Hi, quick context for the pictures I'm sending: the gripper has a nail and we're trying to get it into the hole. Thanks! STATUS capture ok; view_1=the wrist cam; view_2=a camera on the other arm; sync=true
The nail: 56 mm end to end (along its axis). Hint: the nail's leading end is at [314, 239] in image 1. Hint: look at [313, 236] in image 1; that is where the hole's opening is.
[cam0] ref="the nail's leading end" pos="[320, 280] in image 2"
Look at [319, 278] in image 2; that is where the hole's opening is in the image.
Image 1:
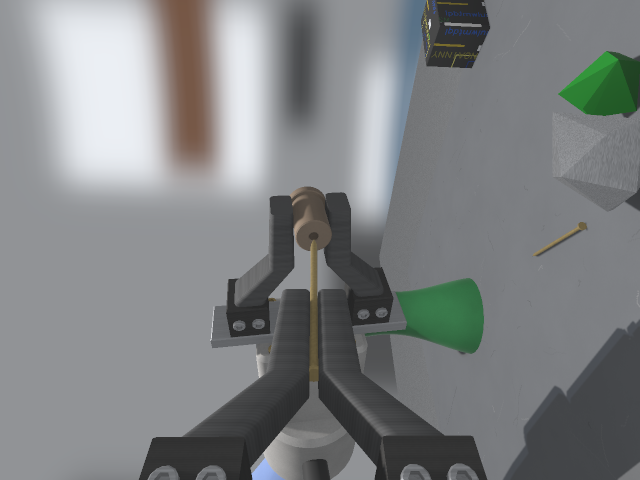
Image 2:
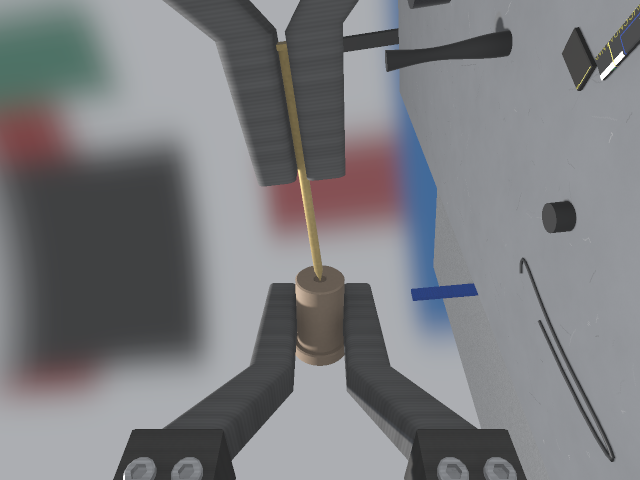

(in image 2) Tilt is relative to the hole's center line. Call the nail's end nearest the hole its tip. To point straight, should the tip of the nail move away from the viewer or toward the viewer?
toward
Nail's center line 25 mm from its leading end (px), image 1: [313, 288]
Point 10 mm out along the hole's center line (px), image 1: [317, 253]
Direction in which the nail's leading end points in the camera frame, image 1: [-0.01, -0.58, 0.82]
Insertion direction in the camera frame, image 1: [-0.14, -0.54, 0.83]
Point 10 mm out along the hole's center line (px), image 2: [319, 245]
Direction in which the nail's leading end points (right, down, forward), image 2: [0.12, 0.84, 0.53]
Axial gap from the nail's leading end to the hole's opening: 0.2 mm
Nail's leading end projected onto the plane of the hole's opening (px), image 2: [320, 280]
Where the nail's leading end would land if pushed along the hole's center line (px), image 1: [313, 239]
